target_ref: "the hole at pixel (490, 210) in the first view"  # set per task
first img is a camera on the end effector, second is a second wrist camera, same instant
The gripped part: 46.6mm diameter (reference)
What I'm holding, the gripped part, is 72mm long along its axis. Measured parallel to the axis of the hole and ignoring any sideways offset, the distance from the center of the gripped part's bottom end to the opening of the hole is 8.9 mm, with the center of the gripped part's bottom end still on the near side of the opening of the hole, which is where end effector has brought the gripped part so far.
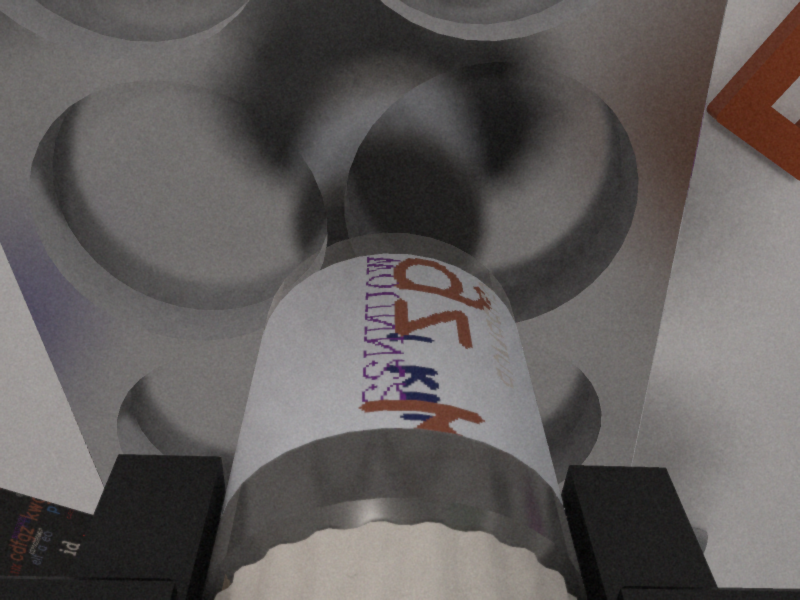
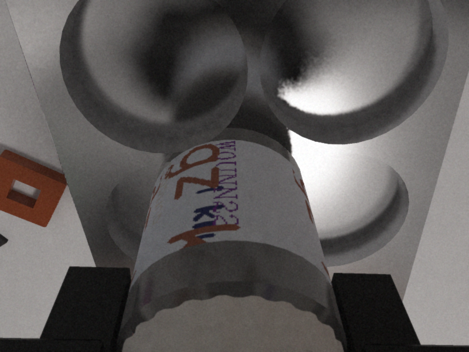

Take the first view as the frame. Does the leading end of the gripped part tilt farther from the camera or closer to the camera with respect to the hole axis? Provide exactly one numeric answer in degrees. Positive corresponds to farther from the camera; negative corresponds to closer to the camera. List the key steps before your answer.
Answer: Leading end at [390, 334]
50 mm back along its center line: [394, 566]
If it were straight, that would be at [394, 566]
The difference has a component of 0.0 px farther from the camera
At about 4.69 px/mm, that's 0.0 / 4.69 = 0.0 mm
Its tail end leans asin(0.0 / 50) = 0° that way
Final answer: 0

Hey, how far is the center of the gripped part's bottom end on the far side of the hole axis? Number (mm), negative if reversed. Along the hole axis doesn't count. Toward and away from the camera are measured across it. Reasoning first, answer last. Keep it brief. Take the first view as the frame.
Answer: The first view: leading end at [390, 334], hole at [490, 210]
The second view: leading end at [229, 189], hole at [179, 223]
Let g be the gap along the axis, d the offset away from the first view's camera, and s the offset to the right in the first view
s ≈ -21.3 mm
In the first view it looks 17.5 mm out along the axis: 0.48 g + 0.87 d + 0.15 s = 17.5
In the second view it looks -12.6 mm out along the axis: 0.66 g - 0.71 d + 0.23 s = -12.6
Solving: g = 8.7 mm, d = 19.0 mm
Final answer: 19.0

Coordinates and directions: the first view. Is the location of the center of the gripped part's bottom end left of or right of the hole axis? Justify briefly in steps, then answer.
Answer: Leading end at [390, 334], hole at [490, 210]
Gap along the axis ≈ 8.9 mm
Pushed straight in, it lands at [390, 308]
Its miss has a component of 111.1 px left
Scale that way ≈ 5.23 px/mm
Offset = 111.1 / 5.23 = 21.2 mm
Final answer: left
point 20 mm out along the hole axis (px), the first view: [506, 268]
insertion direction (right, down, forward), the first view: [-0.02, -0.57, 0.82]
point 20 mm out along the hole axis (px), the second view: [173, 263]
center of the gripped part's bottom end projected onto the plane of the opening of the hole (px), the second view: [229, 173]
